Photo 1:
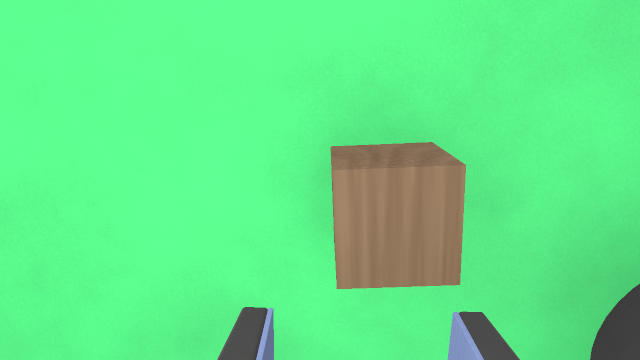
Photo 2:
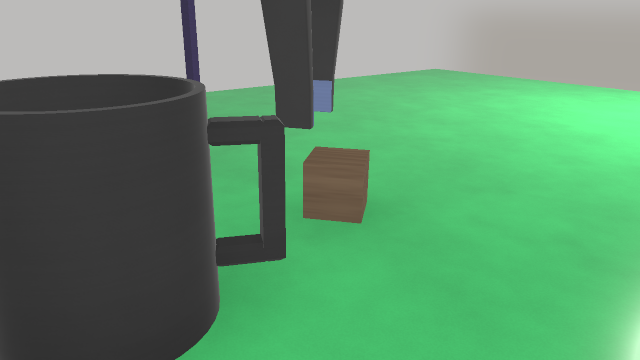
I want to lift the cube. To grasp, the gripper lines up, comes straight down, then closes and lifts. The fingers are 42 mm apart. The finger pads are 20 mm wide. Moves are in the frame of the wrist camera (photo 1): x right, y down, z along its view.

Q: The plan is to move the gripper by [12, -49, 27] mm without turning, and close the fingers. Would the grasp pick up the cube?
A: Yes.

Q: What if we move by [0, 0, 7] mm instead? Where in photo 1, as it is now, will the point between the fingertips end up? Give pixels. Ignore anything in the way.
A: [358, 335]

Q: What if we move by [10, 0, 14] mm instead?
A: [393, 325]

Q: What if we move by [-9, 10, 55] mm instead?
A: [322, 313]
